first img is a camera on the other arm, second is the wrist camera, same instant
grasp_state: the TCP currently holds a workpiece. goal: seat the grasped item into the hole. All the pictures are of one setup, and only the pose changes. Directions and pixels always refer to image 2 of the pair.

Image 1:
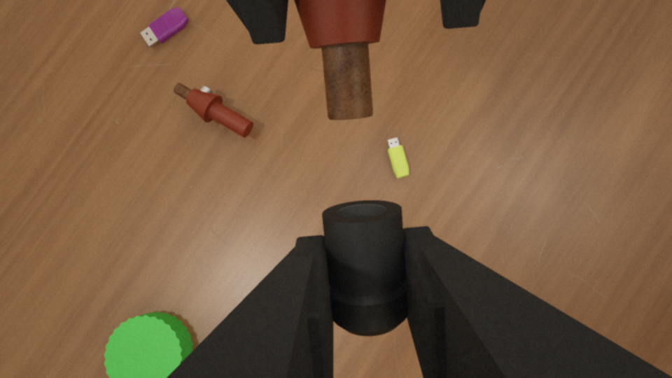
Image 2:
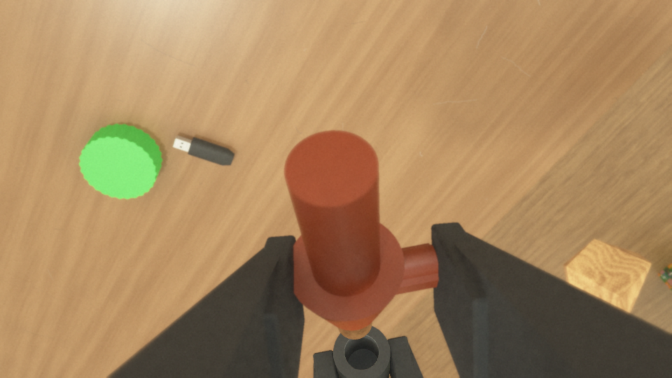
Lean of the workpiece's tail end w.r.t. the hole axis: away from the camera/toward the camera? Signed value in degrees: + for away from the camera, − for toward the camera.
0

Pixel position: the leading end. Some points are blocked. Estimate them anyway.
(354, 322)

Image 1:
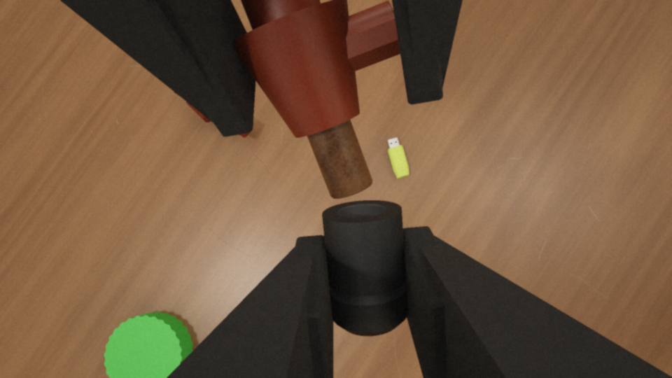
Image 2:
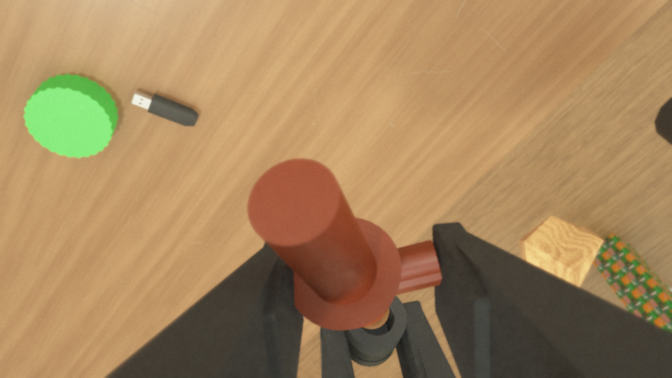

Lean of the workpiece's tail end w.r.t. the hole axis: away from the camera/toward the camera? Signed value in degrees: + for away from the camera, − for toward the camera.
-9

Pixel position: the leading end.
(371, 311)
